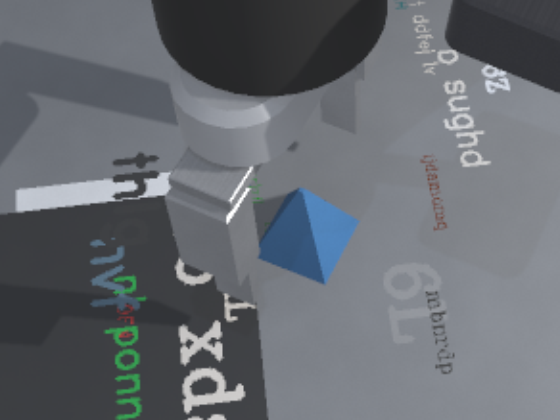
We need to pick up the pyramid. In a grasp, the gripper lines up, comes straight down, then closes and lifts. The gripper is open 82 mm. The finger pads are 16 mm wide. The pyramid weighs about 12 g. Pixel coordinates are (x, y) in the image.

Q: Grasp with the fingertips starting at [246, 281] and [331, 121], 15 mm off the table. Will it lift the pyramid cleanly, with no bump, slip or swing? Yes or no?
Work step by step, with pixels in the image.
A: Way in: clear.
The fingers overlap it by 20 mm from their tips.
Width at the pads: 18 mm
Once gripped, the pads press on it about 25° from head-on.
Weight: about 12 g
Center of mass: [304, 225], 5 mm horizontally from the middle of where it's gripped
The pads can hold that.
Answer: Yes
